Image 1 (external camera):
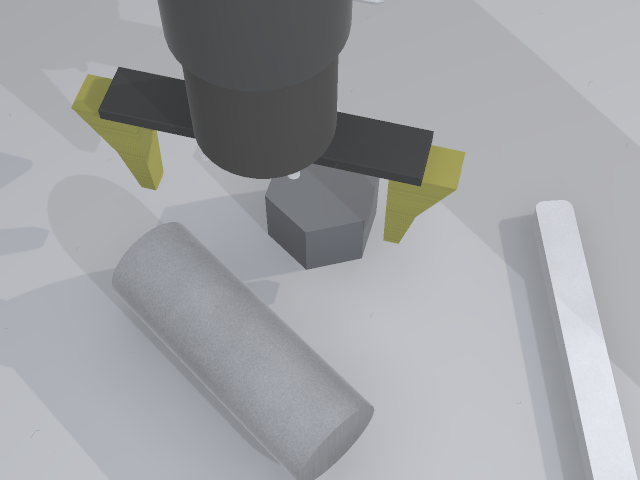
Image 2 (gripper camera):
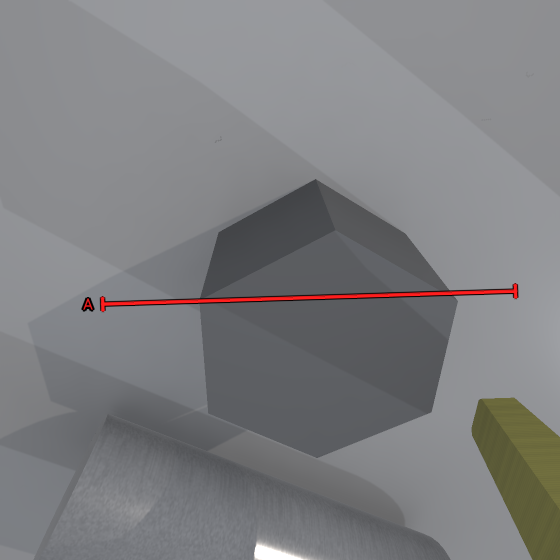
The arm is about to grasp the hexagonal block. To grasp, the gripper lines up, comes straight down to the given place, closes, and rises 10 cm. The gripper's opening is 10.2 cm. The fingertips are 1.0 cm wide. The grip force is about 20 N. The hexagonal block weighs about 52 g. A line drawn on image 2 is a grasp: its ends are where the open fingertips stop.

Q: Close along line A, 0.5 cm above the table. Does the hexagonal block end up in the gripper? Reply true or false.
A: true
